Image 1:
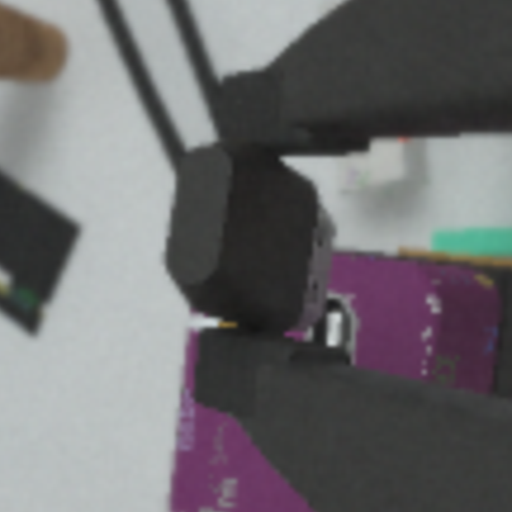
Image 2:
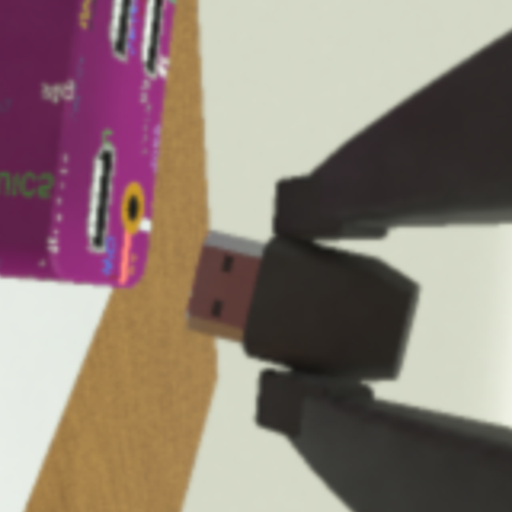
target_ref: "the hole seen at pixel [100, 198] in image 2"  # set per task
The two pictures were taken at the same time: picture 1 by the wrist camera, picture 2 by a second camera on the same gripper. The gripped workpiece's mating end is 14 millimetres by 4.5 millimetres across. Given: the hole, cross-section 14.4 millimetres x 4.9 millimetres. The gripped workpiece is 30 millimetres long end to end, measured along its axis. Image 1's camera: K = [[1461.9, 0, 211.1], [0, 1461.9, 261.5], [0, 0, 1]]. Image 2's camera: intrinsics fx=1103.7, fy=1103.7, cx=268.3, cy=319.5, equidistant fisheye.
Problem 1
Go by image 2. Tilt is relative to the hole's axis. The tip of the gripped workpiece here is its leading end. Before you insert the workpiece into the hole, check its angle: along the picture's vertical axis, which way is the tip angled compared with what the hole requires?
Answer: Up

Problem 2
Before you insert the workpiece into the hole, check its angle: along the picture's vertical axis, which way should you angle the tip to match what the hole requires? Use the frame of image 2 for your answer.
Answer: Down

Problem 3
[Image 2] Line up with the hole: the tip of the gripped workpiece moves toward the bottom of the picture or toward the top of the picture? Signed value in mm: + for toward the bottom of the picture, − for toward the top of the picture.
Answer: -10.6

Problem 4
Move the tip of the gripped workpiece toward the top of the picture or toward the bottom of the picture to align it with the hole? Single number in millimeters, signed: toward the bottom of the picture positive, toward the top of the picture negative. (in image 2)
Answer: -10.6

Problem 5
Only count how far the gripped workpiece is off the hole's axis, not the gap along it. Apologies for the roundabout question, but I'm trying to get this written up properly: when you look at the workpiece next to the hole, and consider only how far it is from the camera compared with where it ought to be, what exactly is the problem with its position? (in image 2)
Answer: It's too close to the camera

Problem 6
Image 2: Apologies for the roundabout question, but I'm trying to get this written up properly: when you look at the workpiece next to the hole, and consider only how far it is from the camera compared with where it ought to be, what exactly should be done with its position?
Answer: Move it farther from the camera

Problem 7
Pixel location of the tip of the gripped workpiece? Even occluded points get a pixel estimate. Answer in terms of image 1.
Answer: (312, 269)

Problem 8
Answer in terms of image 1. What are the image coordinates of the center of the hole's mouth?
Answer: (328, 357)

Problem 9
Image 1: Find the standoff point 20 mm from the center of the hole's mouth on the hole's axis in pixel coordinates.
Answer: (262, 364)

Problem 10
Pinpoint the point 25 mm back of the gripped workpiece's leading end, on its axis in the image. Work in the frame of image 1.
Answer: (218, 223)

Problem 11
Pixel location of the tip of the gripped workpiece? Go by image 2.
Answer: (199, 279)

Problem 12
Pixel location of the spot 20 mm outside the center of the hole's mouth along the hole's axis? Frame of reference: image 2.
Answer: (228, 205)

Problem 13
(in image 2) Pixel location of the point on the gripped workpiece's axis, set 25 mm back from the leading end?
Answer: (373, 323)

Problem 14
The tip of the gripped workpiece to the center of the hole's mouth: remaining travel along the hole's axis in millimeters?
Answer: 18.2 mm

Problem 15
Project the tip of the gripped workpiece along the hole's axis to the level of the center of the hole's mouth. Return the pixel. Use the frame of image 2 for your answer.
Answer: (81, 270)

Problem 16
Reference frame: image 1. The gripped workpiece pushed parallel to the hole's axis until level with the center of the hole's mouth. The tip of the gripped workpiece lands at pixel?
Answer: (367, 272)

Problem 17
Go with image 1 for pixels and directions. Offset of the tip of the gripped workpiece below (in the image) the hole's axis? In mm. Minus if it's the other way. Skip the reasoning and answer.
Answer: -10.2

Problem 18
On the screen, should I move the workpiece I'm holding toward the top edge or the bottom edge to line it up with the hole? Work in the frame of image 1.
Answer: bottom

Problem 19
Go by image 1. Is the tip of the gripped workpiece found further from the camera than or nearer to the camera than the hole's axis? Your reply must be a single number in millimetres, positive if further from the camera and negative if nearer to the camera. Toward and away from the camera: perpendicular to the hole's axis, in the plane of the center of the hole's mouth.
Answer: -5.4

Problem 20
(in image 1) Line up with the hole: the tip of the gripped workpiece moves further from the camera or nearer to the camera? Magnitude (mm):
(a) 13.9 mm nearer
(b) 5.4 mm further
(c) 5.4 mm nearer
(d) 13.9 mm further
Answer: b
